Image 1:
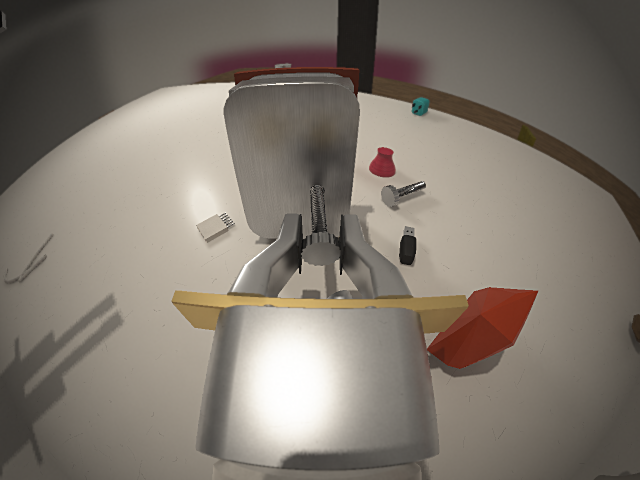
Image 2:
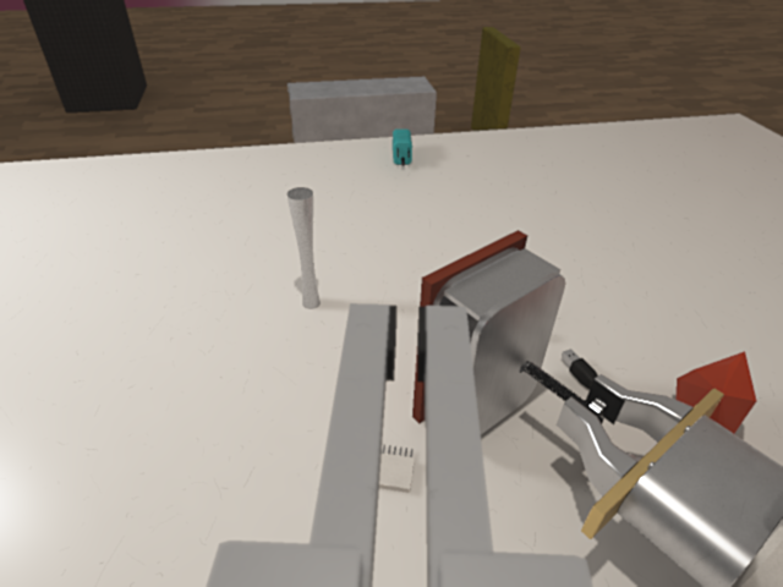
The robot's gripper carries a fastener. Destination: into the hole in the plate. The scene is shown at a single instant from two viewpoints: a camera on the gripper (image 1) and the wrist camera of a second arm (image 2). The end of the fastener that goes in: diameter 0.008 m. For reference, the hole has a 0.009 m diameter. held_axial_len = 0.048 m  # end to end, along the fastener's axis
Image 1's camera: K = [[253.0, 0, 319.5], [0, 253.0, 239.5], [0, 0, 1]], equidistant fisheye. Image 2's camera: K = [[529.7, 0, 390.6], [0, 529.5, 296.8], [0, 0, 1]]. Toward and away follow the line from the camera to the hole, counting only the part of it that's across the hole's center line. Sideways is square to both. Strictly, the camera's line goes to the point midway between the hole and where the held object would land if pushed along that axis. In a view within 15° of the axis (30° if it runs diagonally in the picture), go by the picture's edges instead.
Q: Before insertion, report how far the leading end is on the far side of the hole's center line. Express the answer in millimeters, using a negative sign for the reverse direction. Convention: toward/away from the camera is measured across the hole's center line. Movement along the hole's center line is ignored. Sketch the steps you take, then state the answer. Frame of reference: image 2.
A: Image 2: leading end at (528, 366), hole at (524, 366)
Image 1: leading end at (316, 189), hole at (317, 190)
Let g be the gap along the axis, d the offset away from image 2's camera, and s the offset downward in image 2
s ≈ -1.5 mm
In image 2 it looks 1.6 mm out along the axis: 0.94 g + 0.35 d = 1.6
In image 1 it looks -0.5 mm across the axis (right is positive): 0.67 d - 0.74 s = -0.5
Solving: g = 2.6 mm, d = -2.4 mm
Answer: -2.4
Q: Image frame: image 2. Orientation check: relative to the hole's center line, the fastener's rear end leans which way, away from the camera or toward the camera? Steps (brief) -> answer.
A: If it were straight, the fastener would be seen about 70° from end-on
It's seen about 75° from end-on
Its rear end leans 75 - 70 = 5° away from the camera, so its leading end points toward the camera
Answer: Away
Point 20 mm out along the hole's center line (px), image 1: (316, 212)
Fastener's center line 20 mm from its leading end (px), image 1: (318, 212)
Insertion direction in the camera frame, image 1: [0.01, -0.73, 0.68]
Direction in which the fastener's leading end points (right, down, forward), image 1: [-0.05, -0.77, 0.64]
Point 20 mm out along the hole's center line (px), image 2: (550, 386)
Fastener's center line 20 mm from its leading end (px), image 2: (555, 386)
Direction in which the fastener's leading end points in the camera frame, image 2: [-0.67, -0.53, 0.52]
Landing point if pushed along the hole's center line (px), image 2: (524, 363)
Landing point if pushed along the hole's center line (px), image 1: (316, 187)
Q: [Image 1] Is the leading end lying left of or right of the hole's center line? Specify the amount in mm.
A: 0.6 mm left
